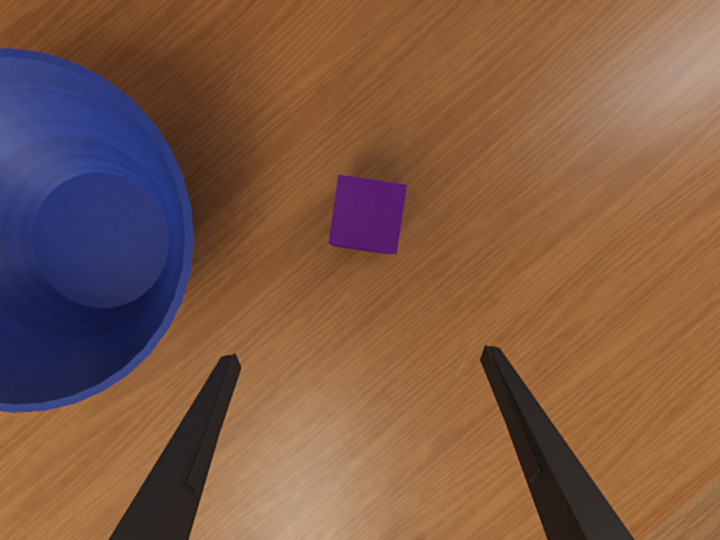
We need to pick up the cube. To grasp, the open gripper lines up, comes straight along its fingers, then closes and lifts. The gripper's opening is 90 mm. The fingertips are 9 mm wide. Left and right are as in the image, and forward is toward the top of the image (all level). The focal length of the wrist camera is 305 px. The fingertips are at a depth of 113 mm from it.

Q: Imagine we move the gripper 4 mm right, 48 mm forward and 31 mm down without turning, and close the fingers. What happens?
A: It's held firmly, and lifts cleanly.

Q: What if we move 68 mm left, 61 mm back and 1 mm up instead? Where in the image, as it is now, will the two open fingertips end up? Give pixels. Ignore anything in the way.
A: [56, 522] and [298, 513]

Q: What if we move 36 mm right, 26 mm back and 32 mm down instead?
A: [341, 392] and [528, 385]

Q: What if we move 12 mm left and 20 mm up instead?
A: [175, 381] and [470, 372]

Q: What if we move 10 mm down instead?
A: [248, 352] and [471, 344]

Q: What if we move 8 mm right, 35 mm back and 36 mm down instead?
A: [284, 405] and [466, 399]

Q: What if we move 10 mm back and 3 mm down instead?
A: [242, 384] and [478, 376]

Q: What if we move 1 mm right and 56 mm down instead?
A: [281, 326] and [443, 321]

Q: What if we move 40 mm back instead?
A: [240, 467] and [480, 458]
